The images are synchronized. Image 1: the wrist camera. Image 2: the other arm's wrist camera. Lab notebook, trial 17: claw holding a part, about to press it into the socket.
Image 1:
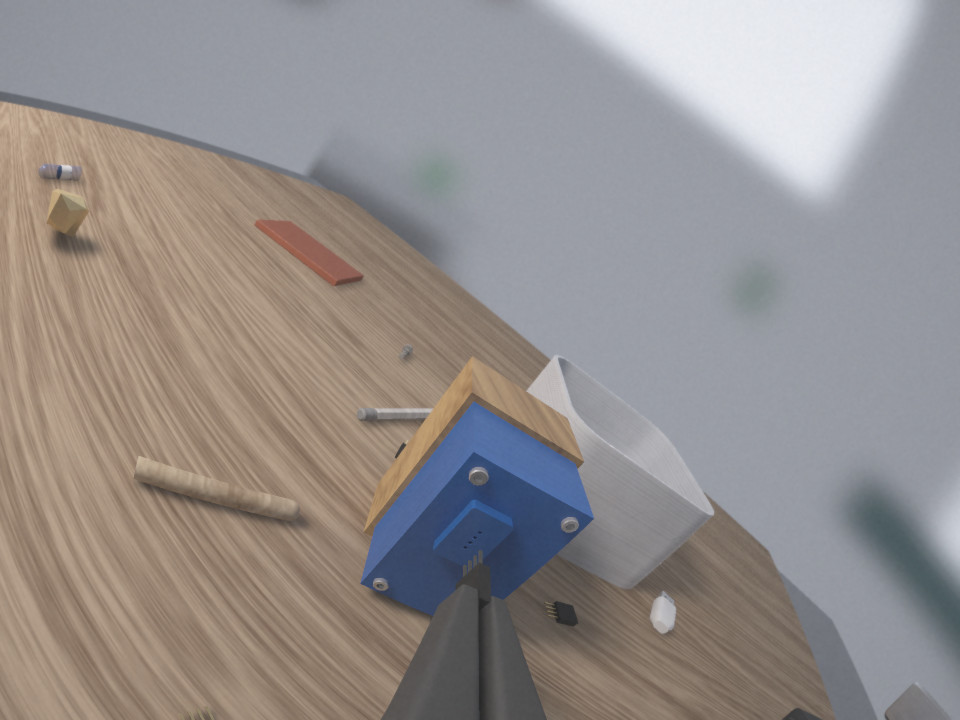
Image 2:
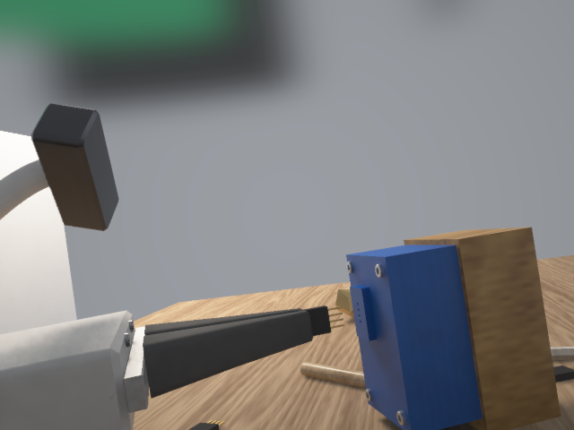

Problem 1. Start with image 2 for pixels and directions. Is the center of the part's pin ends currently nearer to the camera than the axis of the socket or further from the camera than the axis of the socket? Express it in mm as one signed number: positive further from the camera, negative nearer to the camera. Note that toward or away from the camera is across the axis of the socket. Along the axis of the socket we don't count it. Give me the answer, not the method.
0.0
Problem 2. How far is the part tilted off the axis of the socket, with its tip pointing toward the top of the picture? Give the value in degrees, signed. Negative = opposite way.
0
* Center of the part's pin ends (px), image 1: (472, 558)
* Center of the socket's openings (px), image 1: (472, 540)
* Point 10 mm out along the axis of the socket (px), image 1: (472, 564)
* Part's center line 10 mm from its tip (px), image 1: (472, 584)
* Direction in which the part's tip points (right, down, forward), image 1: [-0.01, -0.36, 0.93]
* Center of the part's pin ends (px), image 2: (342, 316)
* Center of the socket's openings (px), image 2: (359, 313)
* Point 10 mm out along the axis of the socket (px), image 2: (337, 317)
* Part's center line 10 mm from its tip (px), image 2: (320, 320)
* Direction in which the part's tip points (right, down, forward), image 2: [0.96, -0.14, 0.24]
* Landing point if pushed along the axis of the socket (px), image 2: (359, 313)
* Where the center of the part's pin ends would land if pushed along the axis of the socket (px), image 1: (472, 540)
